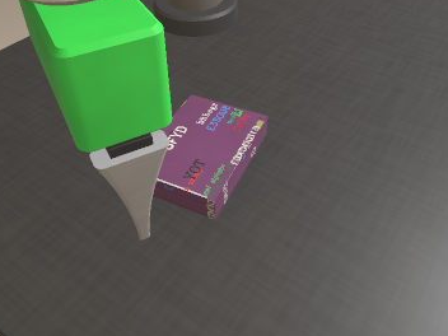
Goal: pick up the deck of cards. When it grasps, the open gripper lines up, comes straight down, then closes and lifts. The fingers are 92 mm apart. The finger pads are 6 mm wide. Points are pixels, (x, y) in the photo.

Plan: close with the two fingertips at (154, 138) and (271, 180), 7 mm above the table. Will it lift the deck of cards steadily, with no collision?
Yes
